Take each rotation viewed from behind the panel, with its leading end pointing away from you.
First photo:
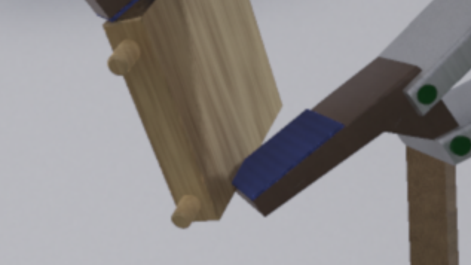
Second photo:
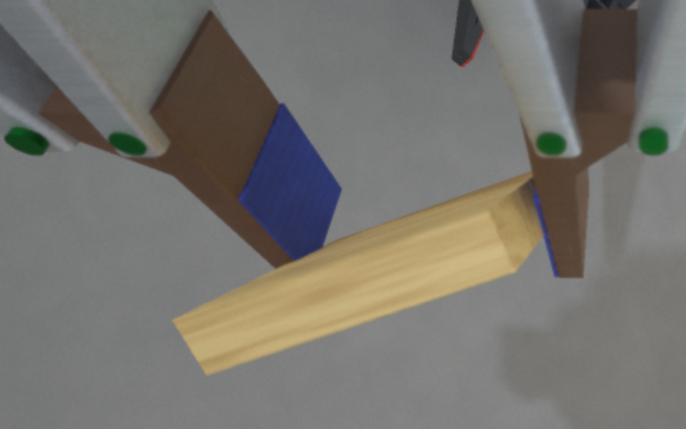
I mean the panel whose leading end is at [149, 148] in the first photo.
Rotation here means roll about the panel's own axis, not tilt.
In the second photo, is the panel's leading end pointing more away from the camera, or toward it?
away

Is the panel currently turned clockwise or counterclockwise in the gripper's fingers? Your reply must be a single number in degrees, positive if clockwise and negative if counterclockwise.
-19

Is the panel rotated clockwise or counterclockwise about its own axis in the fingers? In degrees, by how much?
19° counterclockwise
